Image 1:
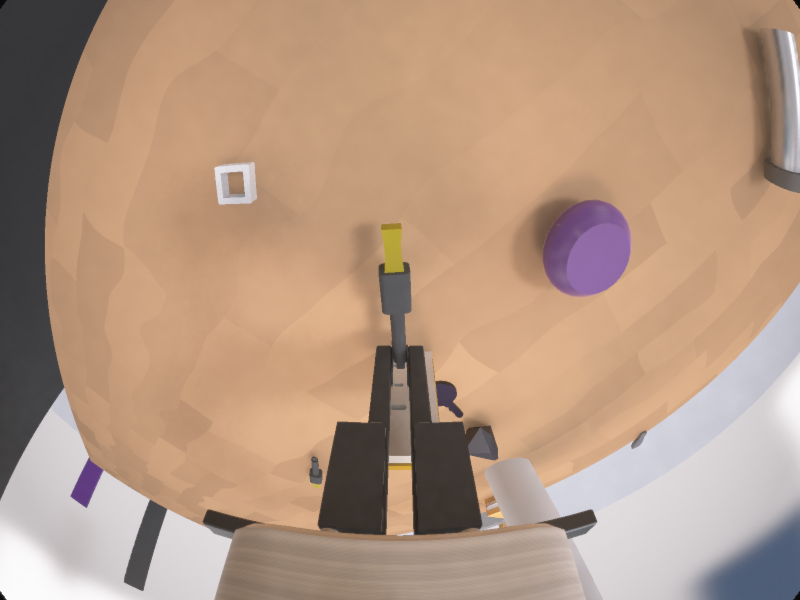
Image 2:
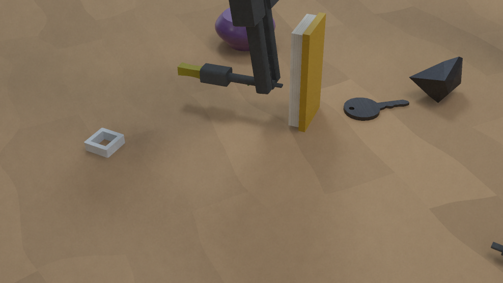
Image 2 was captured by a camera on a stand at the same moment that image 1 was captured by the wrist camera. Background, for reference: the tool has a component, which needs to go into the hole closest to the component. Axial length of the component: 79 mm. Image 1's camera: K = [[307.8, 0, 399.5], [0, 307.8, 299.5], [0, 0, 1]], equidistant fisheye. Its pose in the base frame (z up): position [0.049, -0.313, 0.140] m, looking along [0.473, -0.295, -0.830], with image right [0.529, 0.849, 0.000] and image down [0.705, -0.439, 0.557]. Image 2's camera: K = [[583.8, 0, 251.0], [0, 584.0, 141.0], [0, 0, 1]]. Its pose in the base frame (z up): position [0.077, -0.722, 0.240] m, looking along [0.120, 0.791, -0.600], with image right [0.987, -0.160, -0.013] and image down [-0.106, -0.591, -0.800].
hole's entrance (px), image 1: (398, 384)
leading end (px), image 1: (400, 368)
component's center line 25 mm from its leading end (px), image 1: (398, 332)
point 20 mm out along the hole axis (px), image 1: (398, 359)
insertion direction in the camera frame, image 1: [0.00, 0.83, 0.56]
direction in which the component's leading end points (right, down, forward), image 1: [0.05, 0.83, 0.55]
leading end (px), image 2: (282, 85)
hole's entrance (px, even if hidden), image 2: (294, 85)
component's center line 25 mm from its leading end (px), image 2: (248, 80)
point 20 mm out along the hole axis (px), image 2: (267, 79)
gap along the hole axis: 9.7 mm
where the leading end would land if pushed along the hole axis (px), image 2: (295, 88)
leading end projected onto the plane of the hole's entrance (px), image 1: (400, 379)
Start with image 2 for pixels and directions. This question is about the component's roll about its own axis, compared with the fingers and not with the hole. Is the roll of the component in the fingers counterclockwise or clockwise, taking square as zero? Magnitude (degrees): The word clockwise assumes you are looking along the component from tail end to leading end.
Unclear from this view: probably between 17° clockwise and 17° counterclockwise. I'd look again from closer, or from another side.
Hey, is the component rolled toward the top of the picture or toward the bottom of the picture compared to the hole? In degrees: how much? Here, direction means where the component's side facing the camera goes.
Unclear from this view: probably between 27° up and 7° down. I'd look again from closer, or from another side.
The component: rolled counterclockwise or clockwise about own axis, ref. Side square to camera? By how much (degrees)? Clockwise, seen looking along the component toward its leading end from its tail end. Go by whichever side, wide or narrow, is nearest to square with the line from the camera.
Can't tell exactly from this view: probably between 74° clockwise and 4° clockwise. I'd look again from closer, or from another side.
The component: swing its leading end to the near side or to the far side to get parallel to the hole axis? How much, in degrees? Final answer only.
2° to the near side
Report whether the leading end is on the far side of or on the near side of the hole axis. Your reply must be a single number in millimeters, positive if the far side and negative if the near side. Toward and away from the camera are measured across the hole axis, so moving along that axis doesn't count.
3.3
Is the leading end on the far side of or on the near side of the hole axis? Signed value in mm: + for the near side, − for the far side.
-3.3
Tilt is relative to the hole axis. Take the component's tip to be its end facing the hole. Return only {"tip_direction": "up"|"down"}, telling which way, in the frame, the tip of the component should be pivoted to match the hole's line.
{"tip_direction": "down"}
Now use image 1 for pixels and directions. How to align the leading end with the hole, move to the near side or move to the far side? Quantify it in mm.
3.8 mm to the near side
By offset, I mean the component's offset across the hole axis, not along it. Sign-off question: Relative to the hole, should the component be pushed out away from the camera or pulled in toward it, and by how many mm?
In toward the camera, 3.8 mm
